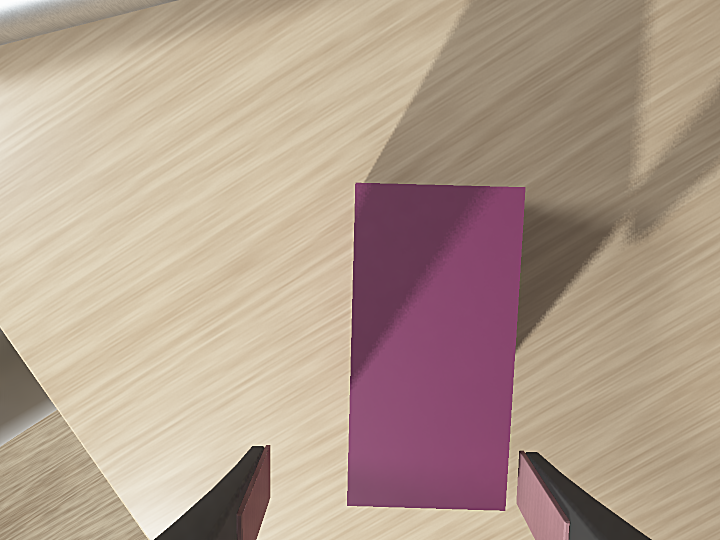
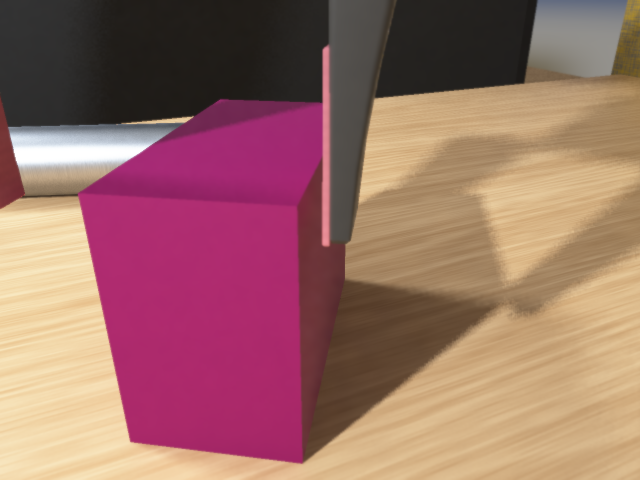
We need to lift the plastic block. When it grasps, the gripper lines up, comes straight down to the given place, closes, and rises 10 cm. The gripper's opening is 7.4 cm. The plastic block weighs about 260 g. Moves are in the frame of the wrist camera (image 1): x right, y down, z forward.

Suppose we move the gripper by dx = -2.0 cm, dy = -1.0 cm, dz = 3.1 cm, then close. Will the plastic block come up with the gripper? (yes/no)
no

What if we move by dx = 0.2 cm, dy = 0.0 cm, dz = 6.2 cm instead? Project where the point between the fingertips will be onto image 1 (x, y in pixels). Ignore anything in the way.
[388, 416]

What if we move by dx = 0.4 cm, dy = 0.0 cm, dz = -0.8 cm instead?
[408, 484]
